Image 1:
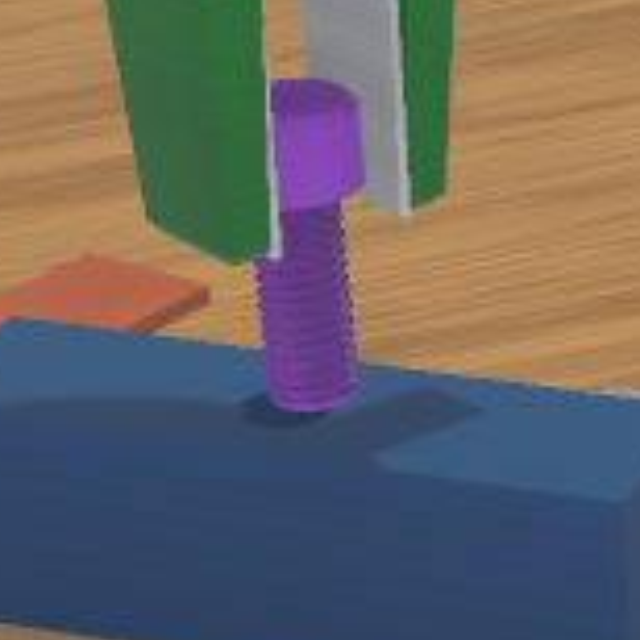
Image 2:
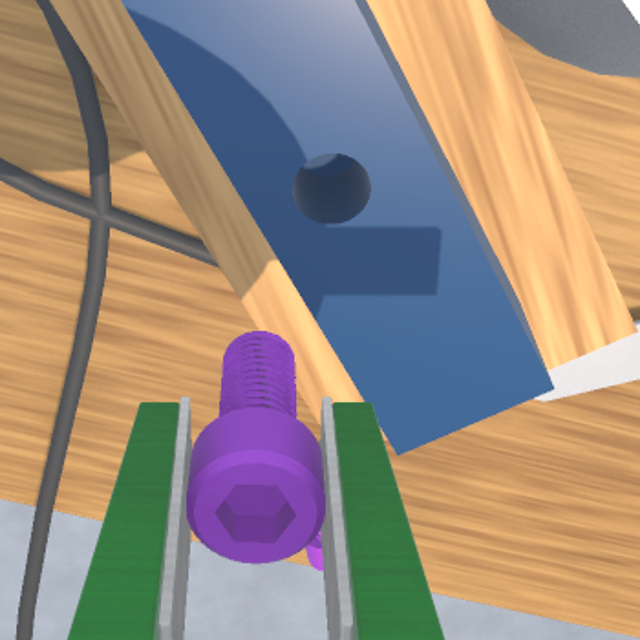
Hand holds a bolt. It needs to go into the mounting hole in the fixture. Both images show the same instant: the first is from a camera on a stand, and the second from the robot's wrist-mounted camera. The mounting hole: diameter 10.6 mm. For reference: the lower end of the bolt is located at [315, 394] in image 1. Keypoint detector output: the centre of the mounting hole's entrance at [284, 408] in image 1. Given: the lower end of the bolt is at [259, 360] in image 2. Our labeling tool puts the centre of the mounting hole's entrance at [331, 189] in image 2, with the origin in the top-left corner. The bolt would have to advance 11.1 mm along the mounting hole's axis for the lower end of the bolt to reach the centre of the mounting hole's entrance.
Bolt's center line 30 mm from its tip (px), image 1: [285, 124]
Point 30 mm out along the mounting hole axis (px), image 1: [266, 153]
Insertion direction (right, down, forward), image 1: [0.02, 0.89, 0.45]
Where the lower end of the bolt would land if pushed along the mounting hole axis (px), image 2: [258, 318]
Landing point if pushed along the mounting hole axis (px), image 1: [322, 490]
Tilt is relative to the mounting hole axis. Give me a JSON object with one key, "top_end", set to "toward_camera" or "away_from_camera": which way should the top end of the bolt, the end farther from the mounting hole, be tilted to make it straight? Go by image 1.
{"top_end": "toward_camera"}
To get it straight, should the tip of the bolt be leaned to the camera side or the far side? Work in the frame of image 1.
Lean it 2° to the far side.
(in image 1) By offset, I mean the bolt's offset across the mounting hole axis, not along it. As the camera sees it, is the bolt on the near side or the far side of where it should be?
the near side
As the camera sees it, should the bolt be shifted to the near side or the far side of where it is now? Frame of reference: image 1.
the far side
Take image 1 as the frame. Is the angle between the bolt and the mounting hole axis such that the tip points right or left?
Right
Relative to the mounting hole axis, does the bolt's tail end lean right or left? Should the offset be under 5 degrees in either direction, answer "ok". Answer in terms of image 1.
ok
